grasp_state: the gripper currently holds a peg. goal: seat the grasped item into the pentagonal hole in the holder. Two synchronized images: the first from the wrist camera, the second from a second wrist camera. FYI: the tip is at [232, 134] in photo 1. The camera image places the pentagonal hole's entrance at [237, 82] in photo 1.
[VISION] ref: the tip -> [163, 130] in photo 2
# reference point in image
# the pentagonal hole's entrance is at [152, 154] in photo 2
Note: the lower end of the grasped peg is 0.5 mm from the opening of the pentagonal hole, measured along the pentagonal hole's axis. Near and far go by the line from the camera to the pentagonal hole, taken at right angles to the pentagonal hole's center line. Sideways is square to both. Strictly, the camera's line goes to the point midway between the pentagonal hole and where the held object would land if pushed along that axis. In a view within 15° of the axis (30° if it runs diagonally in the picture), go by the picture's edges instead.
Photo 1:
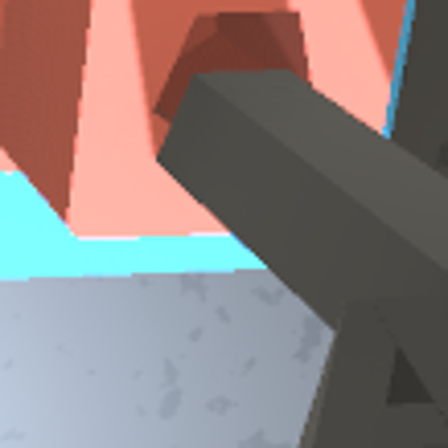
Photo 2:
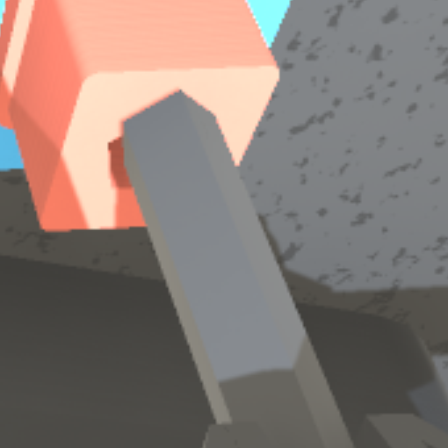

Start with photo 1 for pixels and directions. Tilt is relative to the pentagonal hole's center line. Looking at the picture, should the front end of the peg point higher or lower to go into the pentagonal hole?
higher
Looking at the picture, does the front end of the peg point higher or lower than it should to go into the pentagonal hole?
lower
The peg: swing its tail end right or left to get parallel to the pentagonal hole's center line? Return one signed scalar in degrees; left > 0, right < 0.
-2
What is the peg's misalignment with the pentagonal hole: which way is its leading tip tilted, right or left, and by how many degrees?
Right, 2 degrees
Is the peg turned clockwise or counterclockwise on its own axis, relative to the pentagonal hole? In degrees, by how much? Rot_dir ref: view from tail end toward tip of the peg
Counterclockwise, 1 degree
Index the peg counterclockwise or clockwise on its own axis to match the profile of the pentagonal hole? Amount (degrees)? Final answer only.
Clockwise, 1 degree
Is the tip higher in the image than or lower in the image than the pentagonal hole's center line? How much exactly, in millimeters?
Lower, 4 mm
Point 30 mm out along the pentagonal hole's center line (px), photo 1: [406, 215]
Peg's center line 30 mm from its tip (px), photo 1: [385, 259]
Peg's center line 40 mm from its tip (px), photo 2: [267, 397]
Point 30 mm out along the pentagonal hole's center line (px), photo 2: [219, 338]
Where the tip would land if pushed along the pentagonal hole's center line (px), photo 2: [162, 127]
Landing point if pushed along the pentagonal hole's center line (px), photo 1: [230, 132]
